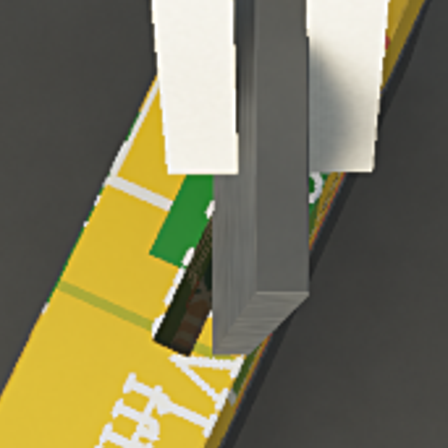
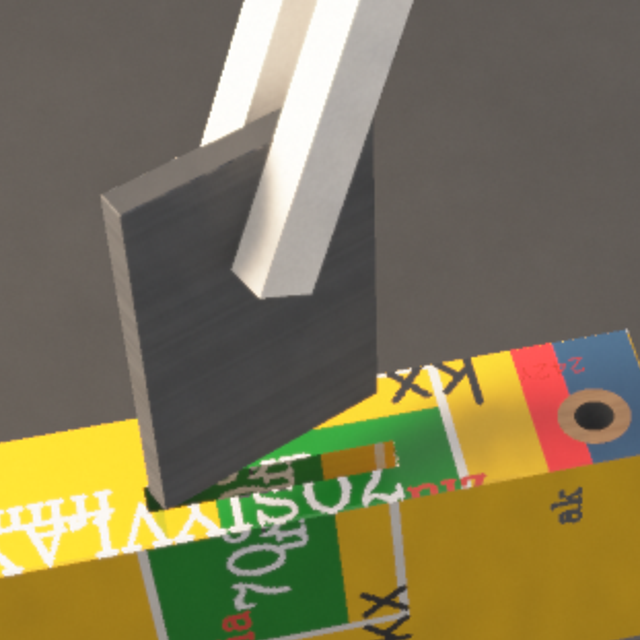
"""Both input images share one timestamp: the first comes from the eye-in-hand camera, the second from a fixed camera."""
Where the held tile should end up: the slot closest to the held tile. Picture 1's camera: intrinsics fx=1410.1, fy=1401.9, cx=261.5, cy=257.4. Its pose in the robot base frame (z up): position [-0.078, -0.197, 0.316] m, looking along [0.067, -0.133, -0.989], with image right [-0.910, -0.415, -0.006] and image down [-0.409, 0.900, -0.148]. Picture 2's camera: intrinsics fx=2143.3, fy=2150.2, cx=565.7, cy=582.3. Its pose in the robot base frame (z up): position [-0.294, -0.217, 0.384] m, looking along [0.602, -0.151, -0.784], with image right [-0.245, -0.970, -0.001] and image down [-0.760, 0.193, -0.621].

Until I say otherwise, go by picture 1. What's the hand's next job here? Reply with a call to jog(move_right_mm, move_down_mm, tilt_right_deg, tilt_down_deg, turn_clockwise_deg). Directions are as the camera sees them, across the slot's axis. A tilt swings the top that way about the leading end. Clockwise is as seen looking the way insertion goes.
jog(0.1, 0.0, -6, 0, 24)
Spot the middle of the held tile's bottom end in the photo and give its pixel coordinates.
[230, 206]
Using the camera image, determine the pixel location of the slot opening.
[232, 217]
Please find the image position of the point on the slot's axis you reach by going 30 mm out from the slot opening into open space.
[226, 173]
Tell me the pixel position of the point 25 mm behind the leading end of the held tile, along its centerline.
[245, 167]
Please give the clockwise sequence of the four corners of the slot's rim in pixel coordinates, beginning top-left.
[274, 79], [311, 96], [189, 358], [151, 341]
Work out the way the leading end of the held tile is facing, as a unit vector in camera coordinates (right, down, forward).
[-0.09, 0.15, 0.98]
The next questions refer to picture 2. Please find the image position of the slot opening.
[271, 476]
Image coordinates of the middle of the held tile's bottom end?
[265, 441]
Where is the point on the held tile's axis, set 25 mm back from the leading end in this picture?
[256, 339]
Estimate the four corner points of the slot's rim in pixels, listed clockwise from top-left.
[142, 487], [393, 440], [399, 465], [147, 513]
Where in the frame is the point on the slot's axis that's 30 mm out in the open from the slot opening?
[250, 346]
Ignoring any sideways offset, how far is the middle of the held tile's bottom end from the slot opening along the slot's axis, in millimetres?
8 mm
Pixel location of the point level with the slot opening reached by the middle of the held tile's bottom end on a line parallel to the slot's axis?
[271, 476]
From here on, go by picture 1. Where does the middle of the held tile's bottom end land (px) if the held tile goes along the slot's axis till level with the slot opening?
[232, 217]
